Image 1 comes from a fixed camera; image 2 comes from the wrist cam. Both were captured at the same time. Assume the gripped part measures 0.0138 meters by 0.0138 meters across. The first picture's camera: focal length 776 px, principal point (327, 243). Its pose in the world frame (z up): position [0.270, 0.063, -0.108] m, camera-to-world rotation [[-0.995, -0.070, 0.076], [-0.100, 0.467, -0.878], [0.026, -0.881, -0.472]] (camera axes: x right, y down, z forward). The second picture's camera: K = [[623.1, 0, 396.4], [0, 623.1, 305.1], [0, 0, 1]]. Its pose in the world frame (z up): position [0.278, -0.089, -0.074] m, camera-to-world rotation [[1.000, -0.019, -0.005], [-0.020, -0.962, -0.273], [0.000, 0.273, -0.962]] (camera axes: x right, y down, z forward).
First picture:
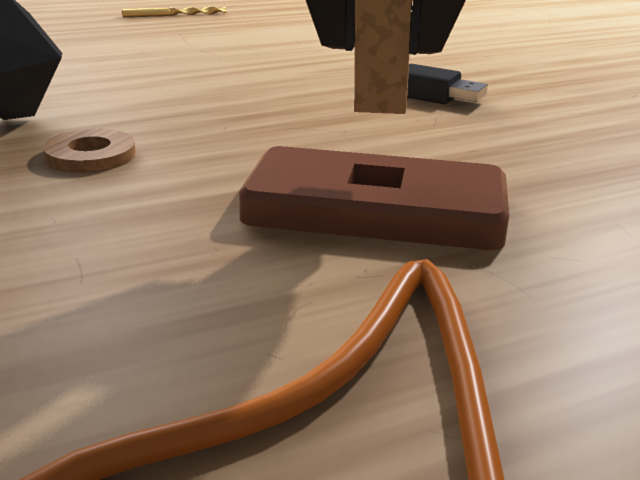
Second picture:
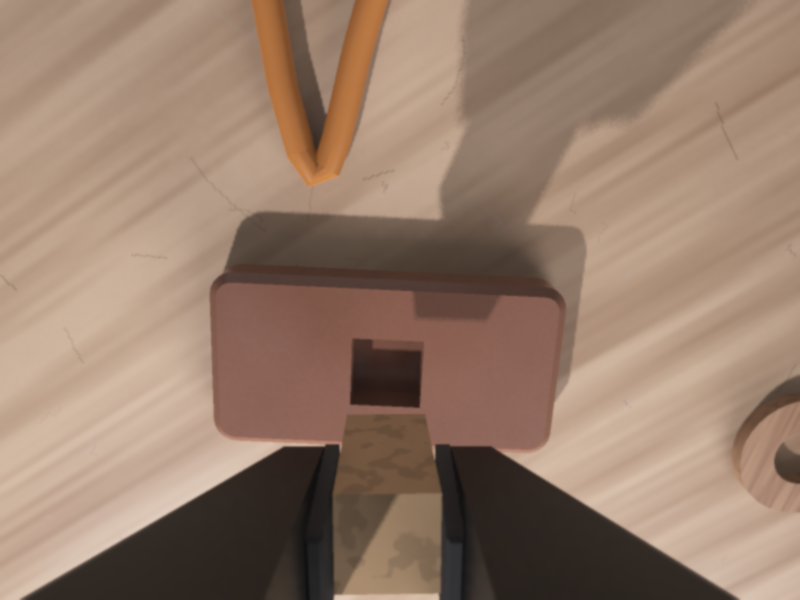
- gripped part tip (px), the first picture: (381, 102)
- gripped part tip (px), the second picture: (386, 451)
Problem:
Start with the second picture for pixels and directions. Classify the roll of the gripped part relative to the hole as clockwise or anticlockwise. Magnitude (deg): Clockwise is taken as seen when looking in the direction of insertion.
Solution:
3 degrees anticlockwise
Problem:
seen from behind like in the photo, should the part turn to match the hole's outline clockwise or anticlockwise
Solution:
clockwise
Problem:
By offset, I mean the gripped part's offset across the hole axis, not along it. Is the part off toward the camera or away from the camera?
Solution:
away from the camera
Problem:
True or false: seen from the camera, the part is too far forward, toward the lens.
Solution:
False
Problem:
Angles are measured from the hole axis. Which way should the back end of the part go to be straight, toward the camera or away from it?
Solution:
Away from the camera, by 7°.
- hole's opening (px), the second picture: (386, 373)
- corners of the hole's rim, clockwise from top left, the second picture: (351, 338), (424, 341), (419, 408), (349, 404)
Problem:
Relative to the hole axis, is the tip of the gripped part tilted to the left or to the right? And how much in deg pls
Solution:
1 degree left
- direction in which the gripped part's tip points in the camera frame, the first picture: [0.01, 0.82, 0.58]
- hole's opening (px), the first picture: (376, 175)
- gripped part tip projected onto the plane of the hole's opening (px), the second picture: (387, 406)
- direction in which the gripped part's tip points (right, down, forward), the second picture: [-0.02, -0.15, 0.99]
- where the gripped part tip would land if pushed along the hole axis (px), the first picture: (377, 165)
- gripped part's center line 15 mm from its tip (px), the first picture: (383, 50)
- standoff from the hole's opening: 18.9 mm
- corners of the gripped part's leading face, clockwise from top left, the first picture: (358, 90), (407, 92), (405, 114), (354, 112)
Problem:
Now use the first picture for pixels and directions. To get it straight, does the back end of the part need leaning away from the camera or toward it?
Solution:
Away from the camera
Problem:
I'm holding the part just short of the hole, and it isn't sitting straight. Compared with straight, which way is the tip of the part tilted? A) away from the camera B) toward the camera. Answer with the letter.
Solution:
A
